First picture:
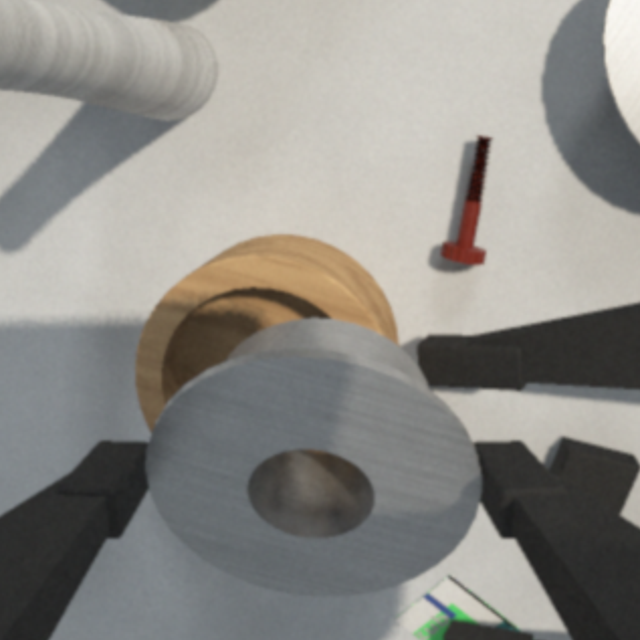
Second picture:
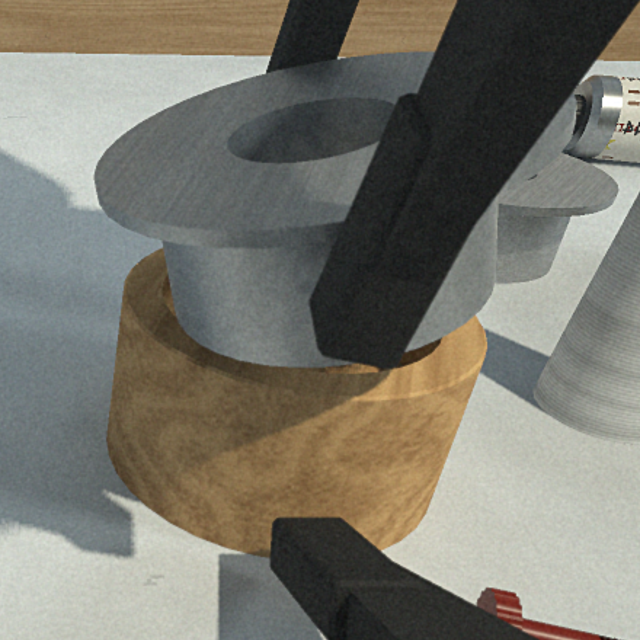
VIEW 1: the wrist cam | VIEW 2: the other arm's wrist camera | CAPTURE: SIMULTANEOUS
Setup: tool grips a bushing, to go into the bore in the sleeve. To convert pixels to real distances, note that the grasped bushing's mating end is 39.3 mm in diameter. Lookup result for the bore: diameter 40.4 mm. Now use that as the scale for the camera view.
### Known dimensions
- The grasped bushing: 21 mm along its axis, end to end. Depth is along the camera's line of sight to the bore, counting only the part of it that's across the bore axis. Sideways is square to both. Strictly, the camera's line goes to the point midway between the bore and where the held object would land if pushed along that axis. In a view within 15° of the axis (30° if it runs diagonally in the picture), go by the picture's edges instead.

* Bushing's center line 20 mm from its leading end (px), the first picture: (311, 492)
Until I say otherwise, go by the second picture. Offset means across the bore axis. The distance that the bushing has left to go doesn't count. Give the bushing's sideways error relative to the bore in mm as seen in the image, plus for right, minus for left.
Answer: +3 mm
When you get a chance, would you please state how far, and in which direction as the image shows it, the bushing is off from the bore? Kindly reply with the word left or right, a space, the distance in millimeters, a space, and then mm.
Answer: right 3 mm
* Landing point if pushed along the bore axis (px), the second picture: (309, 345)
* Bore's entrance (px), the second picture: (298, 302)
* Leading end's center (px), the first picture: (321, 412)
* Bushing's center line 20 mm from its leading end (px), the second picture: (313, 136)
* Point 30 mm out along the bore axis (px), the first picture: (221, 457)
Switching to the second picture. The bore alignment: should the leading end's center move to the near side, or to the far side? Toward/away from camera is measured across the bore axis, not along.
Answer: Far side
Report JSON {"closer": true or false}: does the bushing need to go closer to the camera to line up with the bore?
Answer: {"closer": false}
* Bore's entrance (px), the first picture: (260, 389)
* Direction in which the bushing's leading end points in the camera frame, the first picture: [0.09, -0.55, 0.83]
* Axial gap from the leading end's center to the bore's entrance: 9 mm
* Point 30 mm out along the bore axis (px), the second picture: (346, 97)
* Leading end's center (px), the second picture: (325, 283)
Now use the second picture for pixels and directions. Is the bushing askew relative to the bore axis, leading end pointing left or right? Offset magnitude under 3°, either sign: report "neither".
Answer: Right
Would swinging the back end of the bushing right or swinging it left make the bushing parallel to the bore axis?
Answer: Right
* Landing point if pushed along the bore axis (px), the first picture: (327, 393)
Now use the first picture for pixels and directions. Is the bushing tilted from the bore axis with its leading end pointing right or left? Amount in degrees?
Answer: Left, 8.4°
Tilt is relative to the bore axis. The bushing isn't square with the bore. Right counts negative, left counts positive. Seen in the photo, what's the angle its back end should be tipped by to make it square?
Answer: 8.4°
